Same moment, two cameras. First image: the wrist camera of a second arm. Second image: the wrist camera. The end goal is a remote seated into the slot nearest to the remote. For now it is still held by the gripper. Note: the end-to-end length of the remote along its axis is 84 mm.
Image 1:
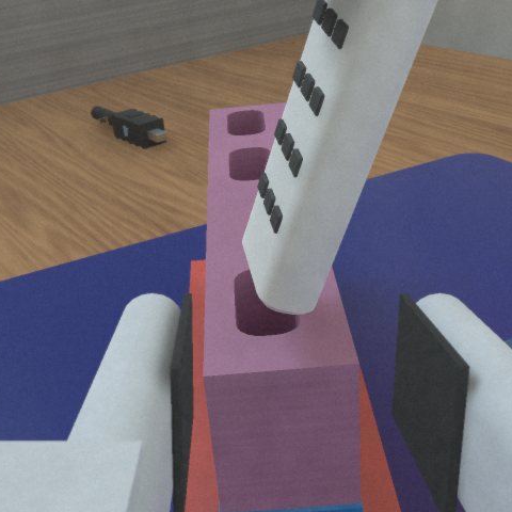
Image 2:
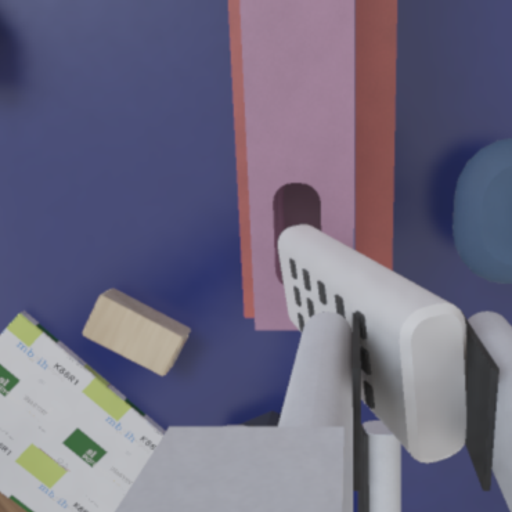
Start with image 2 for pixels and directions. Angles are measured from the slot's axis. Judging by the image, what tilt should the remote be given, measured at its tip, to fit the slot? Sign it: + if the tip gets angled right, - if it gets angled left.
21°
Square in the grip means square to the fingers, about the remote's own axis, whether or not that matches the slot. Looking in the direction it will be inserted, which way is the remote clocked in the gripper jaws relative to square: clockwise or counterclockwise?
Counterclockwise
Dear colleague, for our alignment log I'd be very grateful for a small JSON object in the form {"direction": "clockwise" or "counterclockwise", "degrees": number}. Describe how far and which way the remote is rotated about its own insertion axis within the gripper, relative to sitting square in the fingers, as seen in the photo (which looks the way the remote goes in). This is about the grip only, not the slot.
{"direction": "counterclockwise", "degrees": 7}
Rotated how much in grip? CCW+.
+7°
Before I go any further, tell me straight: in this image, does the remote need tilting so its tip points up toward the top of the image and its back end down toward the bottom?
No
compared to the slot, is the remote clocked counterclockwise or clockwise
counterclockwise
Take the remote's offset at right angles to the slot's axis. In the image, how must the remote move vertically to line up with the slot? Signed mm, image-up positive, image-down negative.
+10 mm
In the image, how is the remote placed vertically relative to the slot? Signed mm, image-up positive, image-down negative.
-10 mm
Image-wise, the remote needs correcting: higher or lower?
Higher
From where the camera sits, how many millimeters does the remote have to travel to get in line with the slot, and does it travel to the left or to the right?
2 mm, to the left
